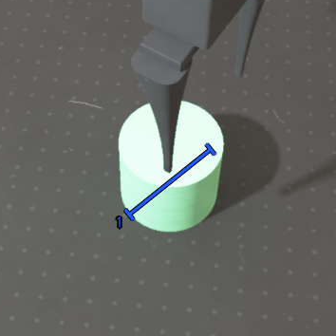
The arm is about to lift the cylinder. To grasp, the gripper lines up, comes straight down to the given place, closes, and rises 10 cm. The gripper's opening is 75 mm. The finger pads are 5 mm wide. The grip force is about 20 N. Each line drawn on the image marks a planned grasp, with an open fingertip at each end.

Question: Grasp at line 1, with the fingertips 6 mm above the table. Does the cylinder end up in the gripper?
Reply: Yes.
